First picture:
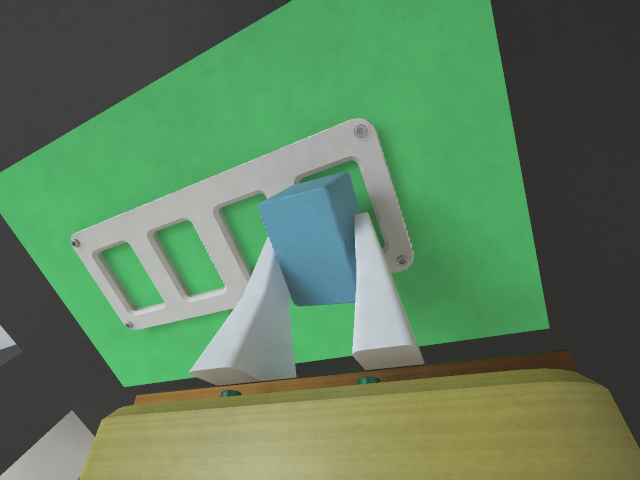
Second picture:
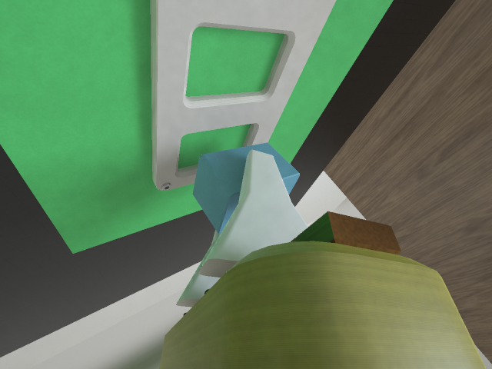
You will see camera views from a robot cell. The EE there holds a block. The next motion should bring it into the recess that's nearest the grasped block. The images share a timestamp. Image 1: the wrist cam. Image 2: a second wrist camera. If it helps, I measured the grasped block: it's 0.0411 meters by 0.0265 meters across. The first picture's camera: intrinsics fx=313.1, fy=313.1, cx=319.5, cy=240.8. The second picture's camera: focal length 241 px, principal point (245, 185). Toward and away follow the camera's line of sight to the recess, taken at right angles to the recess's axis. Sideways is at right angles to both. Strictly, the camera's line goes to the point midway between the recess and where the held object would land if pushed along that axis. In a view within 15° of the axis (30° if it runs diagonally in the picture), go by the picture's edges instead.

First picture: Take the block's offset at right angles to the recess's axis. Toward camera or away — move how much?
1.1 mm toward the camera.
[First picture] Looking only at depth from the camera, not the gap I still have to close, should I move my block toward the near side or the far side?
Toward the near side.
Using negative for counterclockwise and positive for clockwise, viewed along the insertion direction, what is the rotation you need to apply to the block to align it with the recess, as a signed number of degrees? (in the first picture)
-4°
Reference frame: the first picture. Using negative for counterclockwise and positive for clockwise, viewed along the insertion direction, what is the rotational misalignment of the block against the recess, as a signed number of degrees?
+4°
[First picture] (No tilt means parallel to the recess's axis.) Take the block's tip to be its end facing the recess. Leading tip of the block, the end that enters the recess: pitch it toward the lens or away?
Away
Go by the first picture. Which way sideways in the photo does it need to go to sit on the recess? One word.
right
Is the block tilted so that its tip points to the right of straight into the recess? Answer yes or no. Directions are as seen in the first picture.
yes
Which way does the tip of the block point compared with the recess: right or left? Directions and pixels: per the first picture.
Right
